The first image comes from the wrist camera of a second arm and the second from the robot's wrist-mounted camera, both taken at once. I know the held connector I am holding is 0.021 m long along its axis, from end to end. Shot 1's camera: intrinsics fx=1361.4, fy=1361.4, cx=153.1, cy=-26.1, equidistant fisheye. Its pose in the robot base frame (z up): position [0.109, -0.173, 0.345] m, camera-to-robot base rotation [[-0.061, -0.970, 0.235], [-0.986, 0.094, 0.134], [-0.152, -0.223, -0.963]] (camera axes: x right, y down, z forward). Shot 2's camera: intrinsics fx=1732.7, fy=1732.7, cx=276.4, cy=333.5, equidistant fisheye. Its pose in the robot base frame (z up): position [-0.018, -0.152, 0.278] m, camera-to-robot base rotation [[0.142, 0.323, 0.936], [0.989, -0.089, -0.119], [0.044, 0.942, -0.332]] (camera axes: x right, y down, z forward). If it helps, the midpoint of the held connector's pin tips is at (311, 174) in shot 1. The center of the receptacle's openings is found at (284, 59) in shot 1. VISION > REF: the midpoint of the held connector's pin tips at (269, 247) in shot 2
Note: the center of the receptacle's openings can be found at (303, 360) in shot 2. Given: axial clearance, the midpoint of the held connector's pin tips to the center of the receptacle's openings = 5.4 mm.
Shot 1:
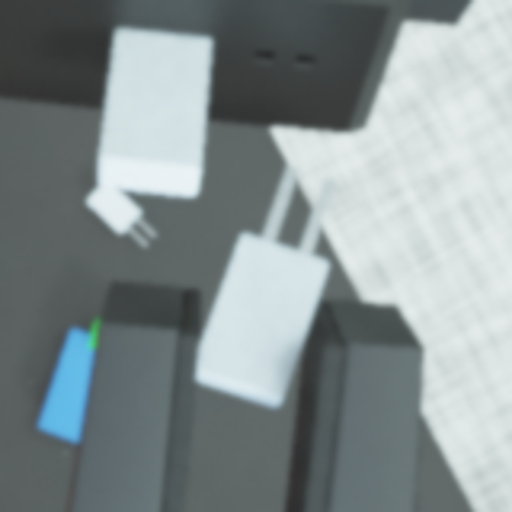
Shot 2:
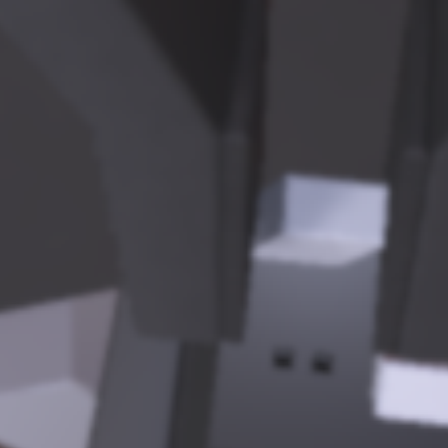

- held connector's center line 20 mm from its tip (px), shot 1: (238, 381)
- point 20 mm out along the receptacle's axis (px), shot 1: (274, 268)
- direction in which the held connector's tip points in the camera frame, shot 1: [0.35, -0.85, 0.40]
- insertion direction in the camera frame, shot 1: [0.09, -0.79, 0.61]
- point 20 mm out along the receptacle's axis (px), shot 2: (299, 390)
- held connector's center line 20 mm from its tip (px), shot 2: (334, 210)
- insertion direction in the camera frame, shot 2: [0.03, -0.10, 0.99]
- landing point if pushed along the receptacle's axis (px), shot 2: (271, 244)
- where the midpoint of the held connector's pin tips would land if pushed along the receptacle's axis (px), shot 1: (313, 123)

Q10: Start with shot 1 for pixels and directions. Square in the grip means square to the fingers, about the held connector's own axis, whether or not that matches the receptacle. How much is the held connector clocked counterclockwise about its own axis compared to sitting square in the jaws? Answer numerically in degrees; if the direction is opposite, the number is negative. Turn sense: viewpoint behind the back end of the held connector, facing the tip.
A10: 2

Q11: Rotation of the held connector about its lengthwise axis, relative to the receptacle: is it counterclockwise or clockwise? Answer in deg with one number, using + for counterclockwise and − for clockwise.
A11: 2

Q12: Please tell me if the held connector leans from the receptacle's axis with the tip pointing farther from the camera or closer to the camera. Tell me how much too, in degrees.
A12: closer, 11°

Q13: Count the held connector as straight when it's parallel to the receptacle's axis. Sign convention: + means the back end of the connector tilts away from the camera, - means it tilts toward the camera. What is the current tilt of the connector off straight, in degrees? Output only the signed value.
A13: +11

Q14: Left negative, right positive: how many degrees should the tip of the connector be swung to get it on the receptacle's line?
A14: -16°

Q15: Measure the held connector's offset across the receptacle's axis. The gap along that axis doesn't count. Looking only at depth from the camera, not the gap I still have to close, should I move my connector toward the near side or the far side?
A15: Toward the near side.

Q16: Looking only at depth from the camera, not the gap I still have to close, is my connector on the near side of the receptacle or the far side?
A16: It's on the far side.

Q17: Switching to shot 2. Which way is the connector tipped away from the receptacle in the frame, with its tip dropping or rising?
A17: dropping

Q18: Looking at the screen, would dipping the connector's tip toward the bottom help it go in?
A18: No

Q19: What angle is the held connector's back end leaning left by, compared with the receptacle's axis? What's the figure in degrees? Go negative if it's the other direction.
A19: -16

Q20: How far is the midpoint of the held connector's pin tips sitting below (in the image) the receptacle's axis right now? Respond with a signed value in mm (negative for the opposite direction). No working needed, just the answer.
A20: -10.5

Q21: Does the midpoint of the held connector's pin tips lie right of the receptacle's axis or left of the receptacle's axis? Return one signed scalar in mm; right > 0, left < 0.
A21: -2.8

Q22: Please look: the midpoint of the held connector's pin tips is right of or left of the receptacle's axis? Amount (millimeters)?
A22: left, 2.8 mm
